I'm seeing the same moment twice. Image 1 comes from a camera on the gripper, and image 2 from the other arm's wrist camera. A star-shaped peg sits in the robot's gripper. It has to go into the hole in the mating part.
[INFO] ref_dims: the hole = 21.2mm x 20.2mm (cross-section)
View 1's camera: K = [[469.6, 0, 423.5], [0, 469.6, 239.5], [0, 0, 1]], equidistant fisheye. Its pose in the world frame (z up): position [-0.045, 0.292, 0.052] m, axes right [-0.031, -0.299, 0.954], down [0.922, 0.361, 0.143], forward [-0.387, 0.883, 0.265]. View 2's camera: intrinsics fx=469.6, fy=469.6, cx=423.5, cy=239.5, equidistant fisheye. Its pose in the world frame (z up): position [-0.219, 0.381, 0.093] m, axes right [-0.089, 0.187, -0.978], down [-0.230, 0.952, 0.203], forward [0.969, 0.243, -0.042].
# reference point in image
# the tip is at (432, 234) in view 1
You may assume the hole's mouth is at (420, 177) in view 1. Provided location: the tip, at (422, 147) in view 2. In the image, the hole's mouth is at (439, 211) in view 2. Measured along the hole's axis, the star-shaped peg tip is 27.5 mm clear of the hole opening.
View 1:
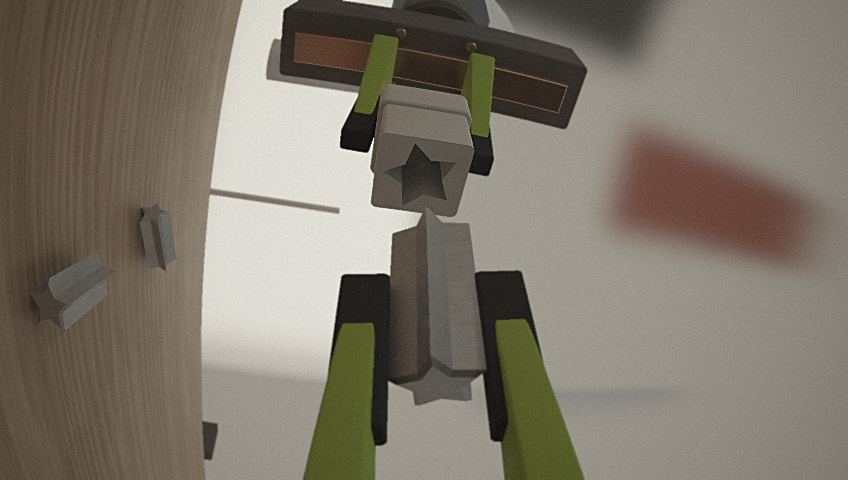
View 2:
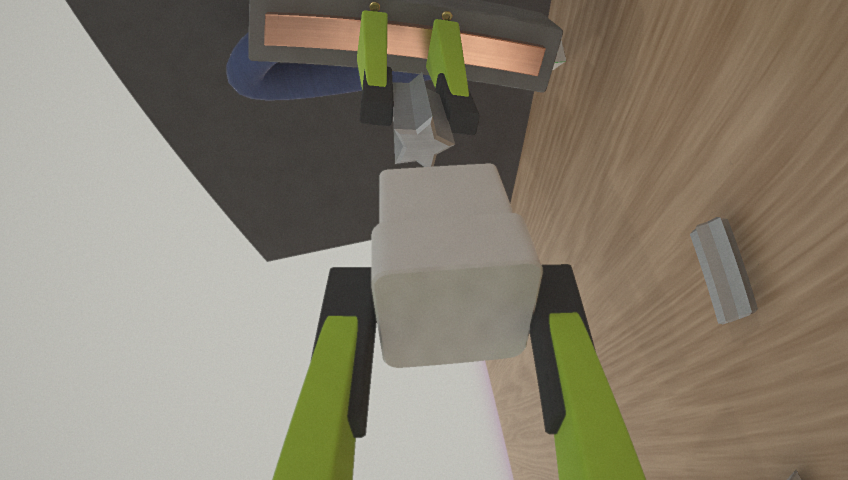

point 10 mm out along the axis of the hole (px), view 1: (421, 197)
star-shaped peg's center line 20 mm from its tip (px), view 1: (434, 299)
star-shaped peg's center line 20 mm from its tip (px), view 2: (417, 118)
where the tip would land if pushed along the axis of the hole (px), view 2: (431, 205)
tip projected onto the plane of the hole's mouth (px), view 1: (428, 172)
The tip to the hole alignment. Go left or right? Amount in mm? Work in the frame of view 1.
2.2 mm left
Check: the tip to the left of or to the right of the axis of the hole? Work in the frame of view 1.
right
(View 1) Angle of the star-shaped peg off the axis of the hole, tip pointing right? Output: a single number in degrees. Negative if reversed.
1
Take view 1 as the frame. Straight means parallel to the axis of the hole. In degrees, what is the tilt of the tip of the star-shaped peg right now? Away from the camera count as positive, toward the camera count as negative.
-2°
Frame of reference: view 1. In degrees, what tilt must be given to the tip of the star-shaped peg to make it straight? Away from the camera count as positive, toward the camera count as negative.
+2°
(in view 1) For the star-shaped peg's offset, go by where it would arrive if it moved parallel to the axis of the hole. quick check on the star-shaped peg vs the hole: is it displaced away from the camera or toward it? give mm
toward the camera, 1.5 mm
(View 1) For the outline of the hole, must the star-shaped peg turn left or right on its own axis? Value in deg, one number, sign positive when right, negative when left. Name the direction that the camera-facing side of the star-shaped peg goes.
1
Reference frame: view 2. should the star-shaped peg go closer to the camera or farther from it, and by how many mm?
farther from the camera, 2.1 mm
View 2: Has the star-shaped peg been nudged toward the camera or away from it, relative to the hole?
Toward it
